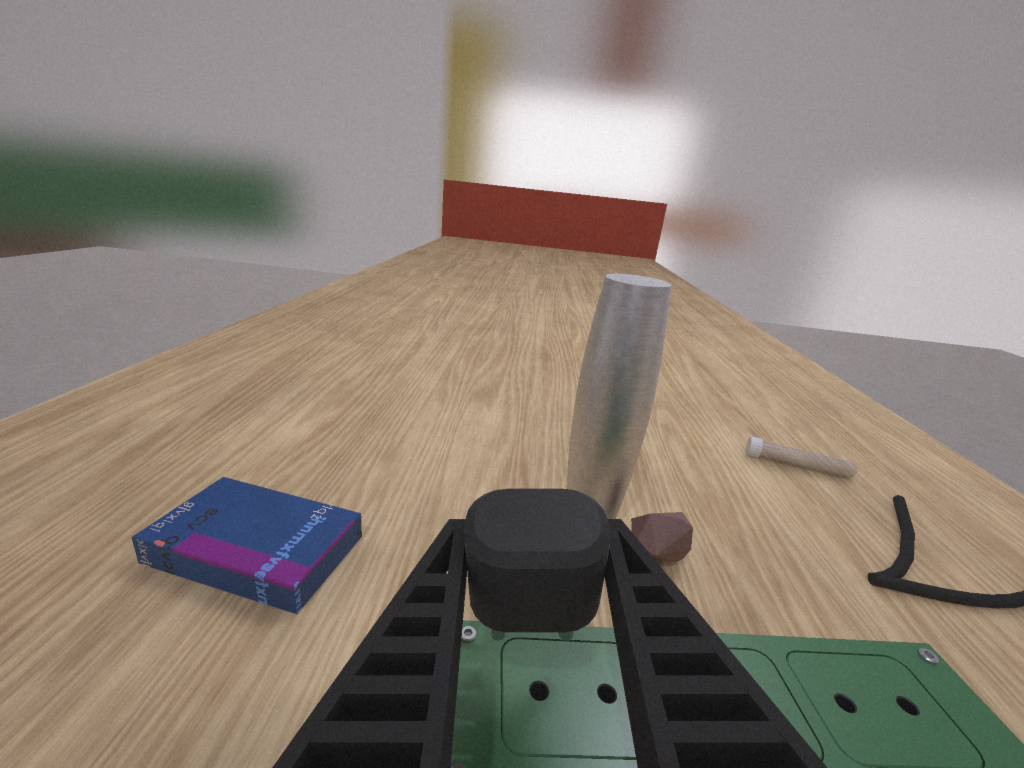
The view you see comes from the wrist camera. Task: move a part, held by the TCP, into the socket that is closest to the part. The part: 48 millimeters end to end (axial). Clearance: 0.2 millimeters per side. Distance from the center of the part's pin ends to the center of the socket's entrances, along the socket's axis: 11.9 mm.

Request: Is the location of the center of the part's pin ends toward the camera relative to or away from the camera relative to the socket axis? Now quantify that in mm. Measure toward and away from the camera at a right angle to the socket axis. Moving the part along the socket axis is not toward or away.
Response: 4.2 mm away

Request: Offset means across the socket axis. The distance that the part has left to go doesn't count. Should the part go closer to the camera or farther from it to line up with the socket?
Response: Closer

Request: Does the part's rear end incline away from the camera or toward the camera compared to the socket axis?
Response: toward

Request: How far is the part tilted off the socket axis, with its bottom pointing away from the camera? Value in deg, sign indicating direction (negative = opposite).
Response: 11

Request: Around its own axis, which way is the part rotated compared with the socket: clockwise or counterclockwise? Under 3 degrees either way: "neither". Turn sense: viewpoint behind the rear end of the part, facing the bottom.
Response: neither

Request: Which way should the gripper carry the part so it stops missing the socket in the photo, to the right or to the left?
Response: It should carry it to the right.

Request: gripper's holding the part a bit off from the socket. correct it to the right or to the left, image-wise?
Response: to the right

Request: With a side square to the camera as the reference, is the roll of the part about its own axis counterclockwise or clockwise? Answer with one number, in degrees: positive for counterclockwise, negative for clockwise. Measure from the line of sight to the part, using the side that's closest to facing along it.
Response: 5
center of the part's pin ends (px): (532, 633)
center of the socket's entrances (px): (573, 692)
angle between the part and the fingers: 90 degrees
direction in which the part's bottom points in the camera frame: [0.00, 0.84, 0.54]
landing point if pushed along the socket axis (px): (527, 662)
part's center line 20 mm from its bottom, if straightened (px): (540, 580)
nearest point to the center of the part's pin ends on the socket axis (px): (579, 662)
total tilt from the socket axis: 11 degrees
